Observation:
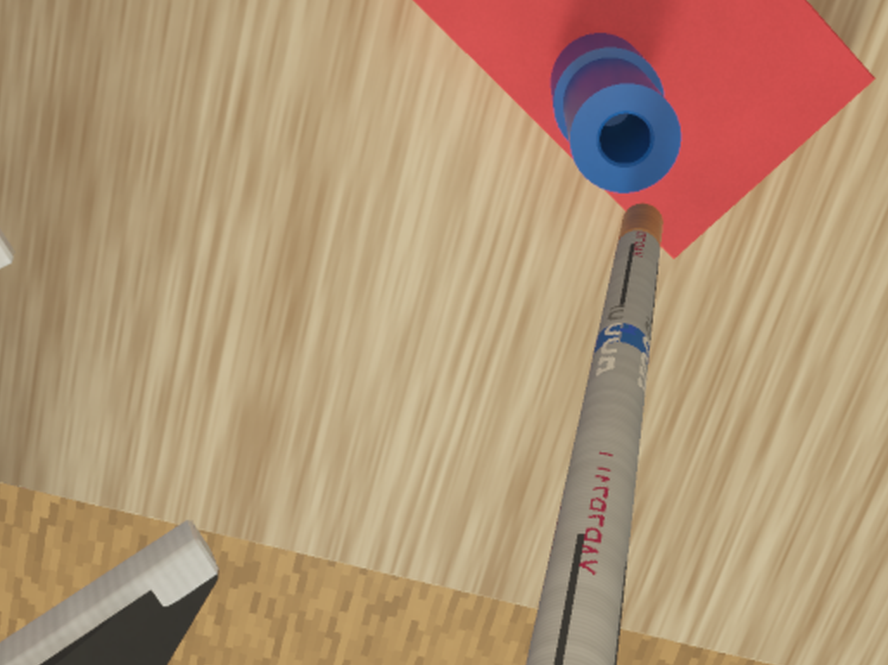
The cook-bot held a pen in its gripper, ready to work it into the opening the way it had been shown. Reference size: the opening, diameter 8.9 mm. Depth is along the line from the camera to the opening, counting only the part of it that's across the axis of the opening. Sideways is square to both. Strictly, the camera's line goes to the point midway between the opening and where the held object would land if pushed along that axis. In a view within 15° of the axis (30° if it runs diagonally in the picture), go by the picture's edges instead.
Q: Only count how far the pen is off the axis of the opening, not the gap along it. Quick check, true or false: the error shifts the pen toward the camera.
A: False

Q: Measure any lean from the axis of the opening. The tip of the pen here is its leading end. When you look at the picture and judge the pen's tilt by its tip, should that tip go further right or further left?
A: The tip should go further left.

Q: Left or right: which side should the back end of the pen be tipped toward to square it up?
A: Right
